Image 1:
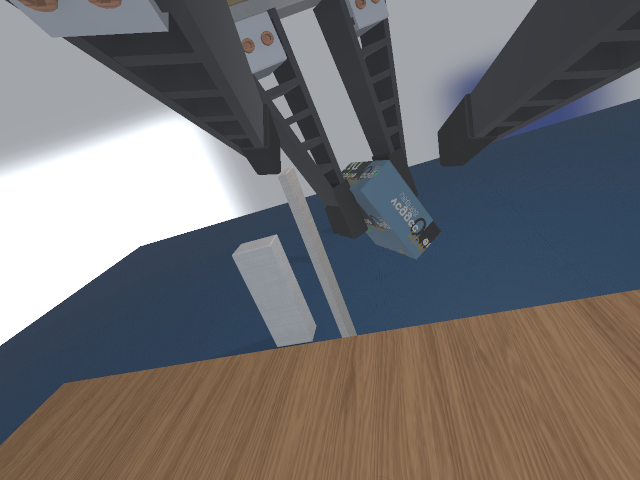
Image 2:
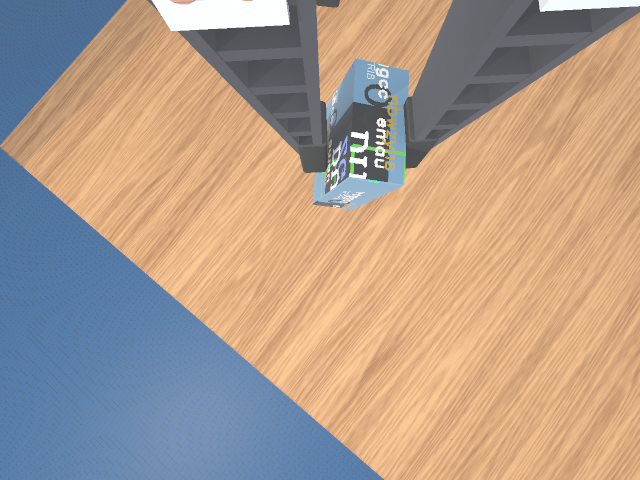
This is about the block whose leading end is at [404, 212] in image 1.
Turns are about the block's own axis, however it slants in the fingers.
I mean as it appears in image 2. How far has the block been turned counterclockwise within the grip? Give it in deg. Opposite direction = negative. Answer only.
-16
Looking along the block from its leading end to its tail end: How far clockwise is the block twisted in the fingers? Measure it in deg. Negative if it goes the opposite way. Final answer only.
-16
